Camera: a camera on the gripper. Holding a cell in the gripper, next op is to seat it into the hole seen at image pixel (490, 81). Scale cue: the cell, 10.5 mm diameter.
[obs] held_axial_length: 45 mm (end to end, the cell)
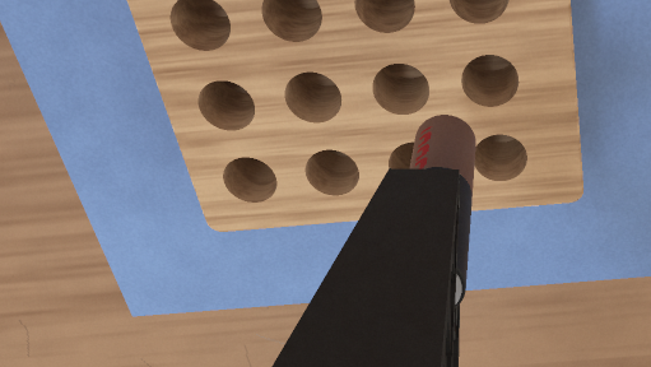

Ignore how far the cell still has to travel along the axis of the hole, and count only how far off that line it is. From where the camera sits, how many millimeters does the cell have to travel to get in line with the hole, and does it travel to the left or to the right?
7.2 mm, to the right

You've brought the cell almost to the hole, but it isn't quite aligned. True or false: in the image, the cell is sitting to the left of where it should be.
True

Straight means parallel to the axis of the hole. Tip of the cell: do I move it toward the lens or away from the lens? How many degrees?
Toward the lens, 4°
